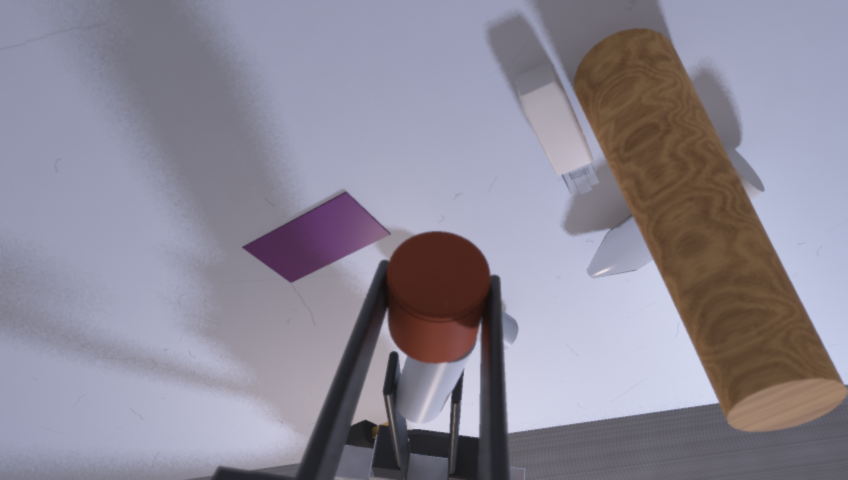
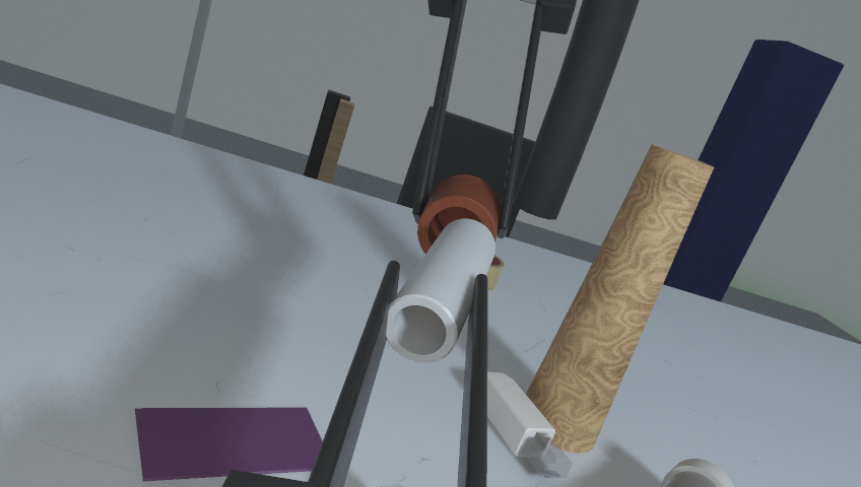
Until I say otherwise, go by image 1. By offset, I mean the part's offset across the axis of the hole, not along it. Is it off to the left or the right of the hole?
right
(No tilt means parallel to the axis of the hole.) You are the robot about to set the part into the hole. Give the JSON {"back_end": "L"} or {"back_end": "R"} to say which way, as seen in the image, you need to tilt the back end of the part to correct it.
{"back_end": "R"}
